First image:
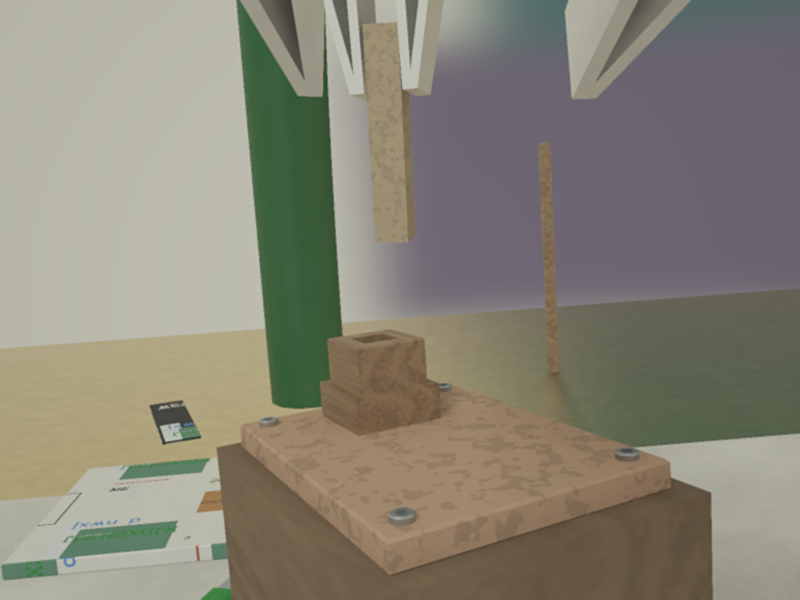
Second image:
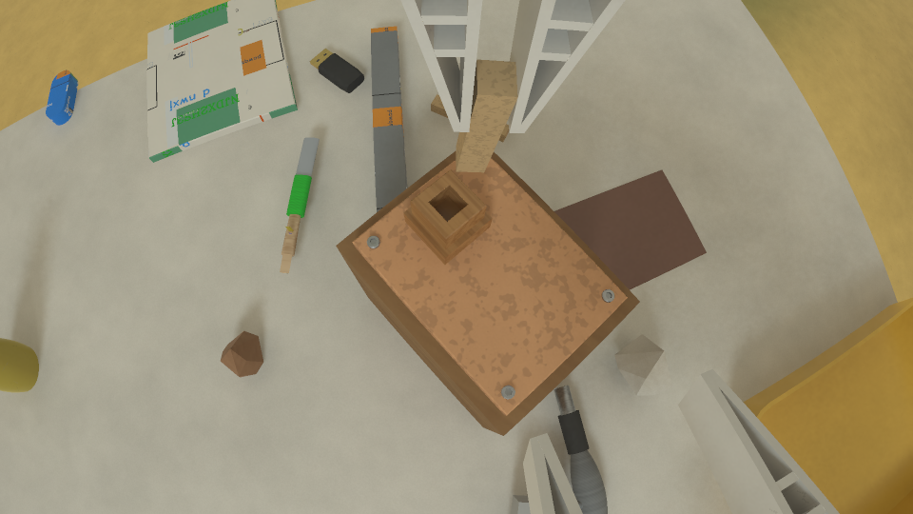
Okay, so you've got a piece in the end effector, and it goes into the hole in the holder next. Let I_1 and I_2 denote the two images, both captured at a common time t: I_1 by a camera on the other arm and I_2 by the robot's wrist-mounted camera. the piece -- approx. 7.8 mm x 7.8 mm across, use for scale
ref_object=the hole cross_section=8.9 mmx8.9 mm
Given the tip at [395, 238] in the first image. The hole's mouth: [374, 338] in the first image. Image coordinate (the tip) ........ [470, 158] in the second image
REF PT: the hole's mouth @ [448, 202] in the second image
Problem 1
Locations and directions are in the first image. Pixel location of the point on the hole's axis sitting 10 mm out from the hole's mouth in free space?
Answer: [371, 296]

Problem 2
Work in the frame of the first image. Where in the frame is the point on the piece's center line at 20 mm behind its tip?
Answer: [391, 152]

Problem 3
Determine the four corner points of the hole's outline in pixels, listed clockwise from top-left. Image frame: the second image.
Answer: [428, 201], [449, 184], [468, 204], [447, 221]

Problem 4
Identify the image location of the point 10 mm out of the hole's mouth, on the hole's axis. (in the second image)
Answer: [448, 189]

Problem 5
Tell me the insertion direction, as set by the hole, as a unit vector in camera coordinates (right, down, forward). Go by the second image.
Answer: [-0.03, 0.29, 0.96]

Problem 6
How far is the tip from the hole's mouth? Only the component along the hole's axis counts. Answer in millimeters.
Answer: 22.8 mm

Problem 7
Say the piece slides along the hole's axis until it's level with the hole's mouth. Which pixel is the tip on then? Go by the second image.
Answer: [466, 192]

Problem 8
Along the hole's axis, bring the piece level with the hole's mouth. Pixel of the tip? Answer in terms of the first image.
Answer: [402, 334]

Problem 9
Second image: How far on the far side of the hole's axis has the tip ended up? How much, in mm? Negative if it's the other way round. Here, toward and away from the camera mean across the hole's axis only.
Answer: 4.1

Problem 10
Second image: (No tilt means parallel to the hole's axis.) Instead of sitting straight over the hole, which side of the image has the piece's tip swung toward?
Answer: Left

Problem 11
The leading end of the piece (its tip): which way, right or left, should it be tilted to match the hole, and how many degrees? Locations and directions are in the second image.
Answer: Right, 3.8°

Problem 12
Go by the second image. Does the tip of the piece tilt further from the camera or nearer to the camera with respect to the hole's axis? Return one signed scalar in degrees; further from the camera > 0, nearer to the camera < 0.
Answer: 8.3

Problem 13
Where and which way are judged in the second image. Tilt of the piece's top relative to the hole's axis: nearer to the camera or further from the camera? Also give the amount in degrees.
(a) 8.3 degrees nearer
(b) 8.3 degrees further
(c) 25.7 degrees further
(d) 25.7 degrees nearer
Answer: a

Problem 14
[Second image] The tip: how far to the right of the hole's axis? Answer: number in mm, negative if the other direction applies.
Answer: 5.4
